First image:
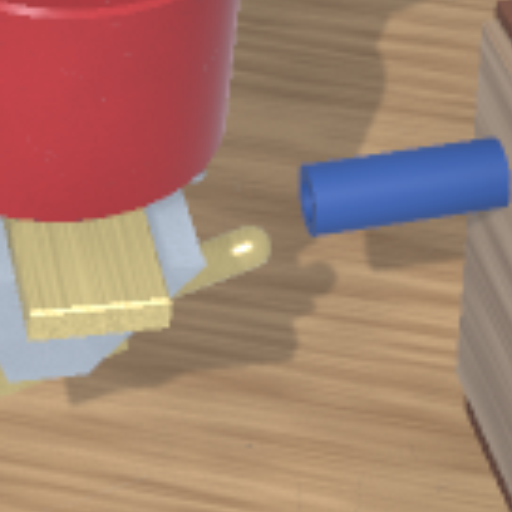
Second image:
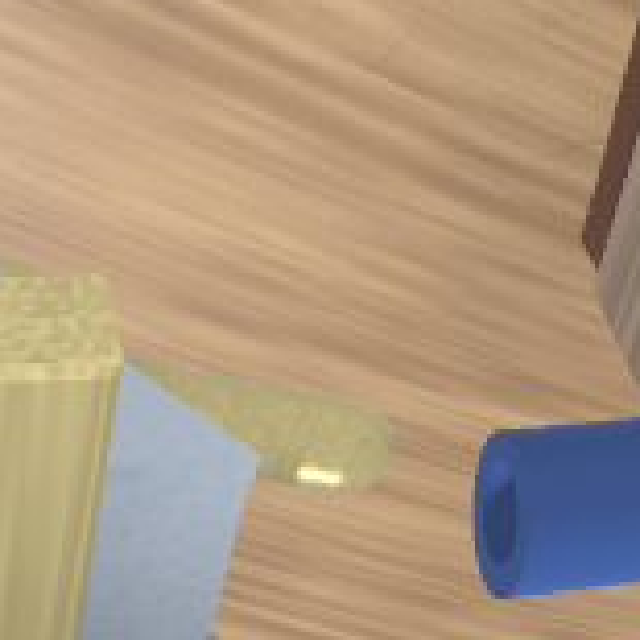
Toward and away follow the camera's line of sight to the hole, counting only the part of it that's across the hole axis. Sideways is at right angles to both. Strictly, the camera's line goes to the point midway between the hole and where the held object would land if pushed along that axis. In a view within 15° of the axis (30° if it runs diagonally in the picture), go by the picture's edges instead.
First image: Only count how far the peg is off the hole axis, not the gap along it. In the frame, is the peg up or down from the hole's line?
It's down from the line in the frame.

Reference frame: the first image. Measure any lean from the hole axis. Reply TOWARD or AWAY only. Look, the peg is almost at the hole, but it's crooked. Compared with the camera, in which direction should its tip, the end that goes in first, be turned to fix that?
AWAY

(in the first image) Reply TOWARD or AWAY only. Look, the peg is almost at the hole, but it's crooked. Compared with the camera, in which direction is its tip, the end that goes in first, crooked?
TOWARD

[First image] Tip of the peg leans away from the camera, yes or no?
No

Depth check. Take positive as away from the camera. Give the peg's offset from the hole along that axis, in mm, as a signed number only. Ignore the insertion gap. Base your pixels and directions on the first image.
+4.5

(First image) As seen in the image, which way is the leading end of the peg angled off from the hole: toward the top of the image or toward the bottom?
top

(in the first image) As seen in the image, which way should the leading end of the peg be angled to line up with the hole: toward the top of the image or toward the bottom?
bottom
